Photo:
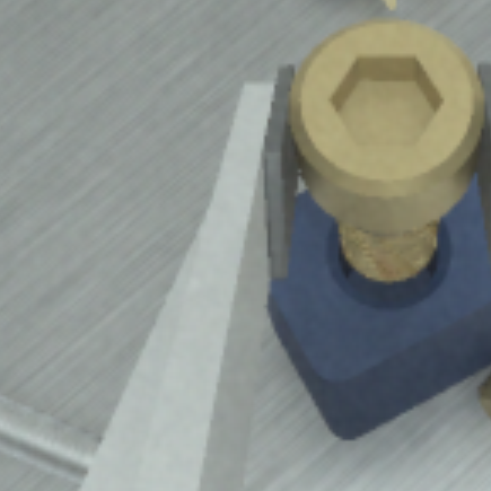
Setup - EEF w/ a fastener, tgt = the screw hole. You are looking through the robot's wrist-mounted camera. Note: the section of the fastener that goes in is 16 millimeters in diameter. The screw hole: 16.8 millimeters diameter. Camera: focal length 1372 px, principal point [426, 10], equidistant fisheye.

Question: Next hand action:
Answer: It's lined up and straight, so slide it straight in.
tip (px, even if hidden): [388, 237]
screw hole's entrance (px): [388, 249]
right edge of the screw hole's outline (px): [439, 248]
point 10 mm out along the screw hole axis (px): [388, 230]
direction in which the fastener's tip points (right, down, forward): [-0.02, 0.47, 0.88]
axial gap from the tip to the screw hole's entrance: 6.4 mm
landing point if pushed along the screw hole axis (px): [388, 249]
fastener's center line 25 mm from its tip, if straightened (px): [387, 182]
